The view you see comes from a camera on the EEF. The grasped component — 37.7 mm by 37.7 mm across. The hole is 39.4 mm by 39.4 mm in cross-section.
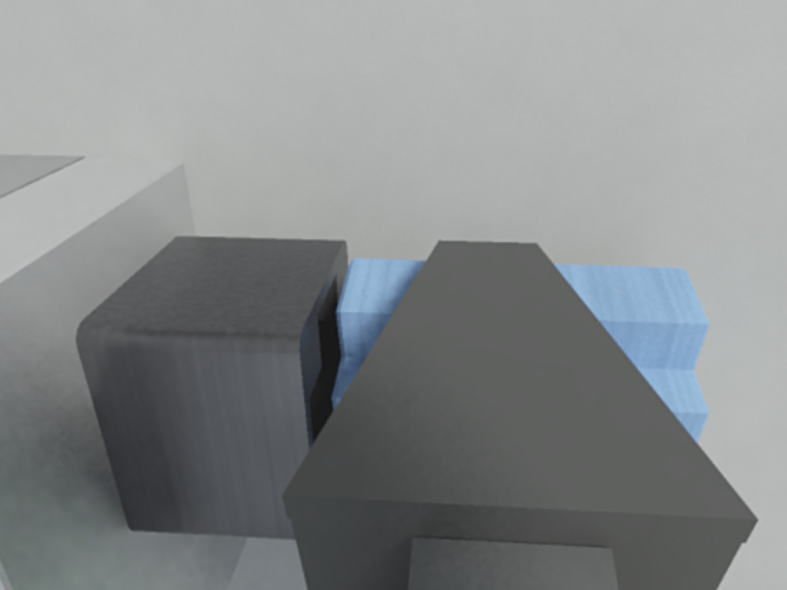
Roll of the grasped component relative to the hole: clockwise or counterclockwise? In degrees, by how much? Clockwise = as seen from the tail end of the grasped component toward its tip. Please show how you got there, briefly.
Across its tip, its midline runs from (343, 287) to (357, 420)
Matched to the hole, that would run from (346, 277) to (354, 431)
So it's rolled about 11° counterclockwise
Final answer: Counterclockwise, 11°
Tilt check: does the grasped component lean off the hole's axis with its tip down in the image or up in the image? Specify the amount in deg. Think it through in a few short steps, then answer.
Tip at (350, 359)
50 mm back along its center line: (602, 369)
If it were straight, that would be at (602, 369)
The difference has a component of 0.0 px down in the image
At about 5.08 px/mm, that's 0.0 / 5.08 = 0.0 mm
Its tail end leans asin(0.0 / 50) = 0° that way
Final answer: 0°
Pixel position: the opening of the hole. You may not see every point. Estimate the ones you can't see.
(333, 382)
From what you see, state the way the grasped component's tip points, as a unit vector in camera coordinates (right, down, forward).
[-1.00, -0.04, 0.06]
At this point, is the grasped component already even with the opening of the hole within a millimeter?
No
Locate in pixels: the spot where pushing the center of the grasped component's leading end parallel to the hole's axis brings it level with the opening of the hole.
(335, 359)
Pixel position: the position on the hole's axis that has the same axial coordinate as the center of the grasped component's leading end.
(349, 382)
